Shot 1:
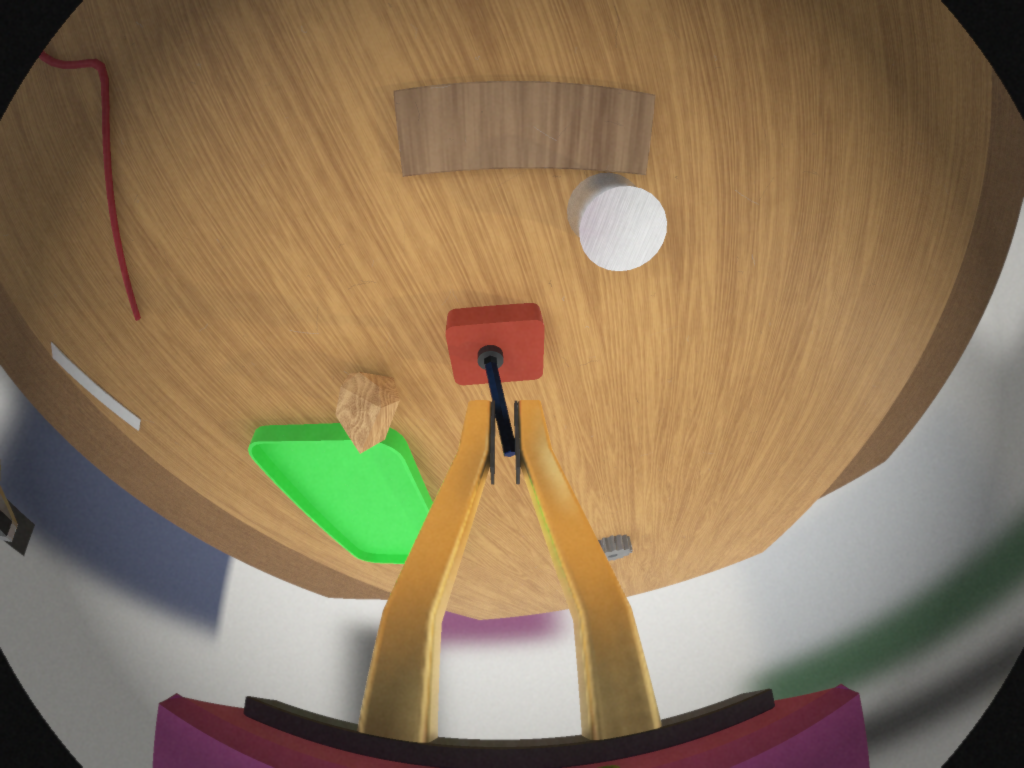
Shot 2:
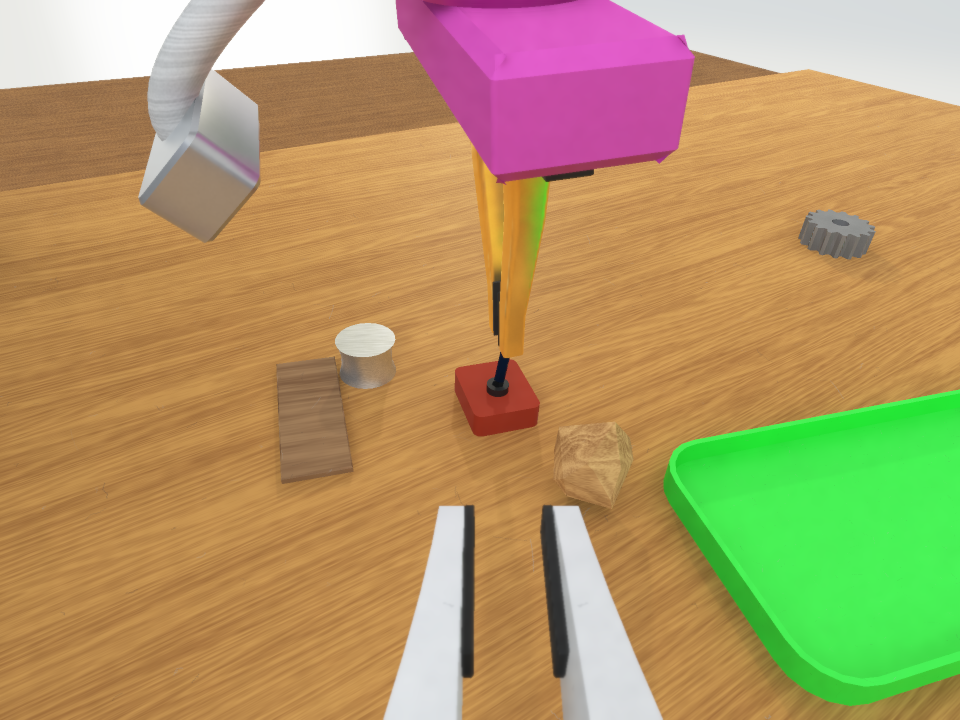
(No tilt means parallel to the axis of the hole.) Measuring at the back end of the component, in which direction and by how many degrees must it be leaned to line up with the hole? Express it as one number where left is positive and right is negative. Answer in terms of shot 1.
+8°

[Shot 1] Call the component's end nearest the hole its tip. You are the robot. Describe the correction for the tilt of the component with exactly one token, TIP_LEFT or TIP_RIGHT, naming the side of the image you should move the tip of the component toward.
TIP_RIGHT

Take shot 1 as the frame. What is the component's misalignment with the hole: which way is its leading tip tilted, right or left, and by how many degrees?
Left, 8 degrees

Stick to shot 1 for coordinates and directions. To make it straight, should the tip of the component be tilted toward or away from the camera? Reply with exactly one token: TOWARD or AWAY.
AWAY
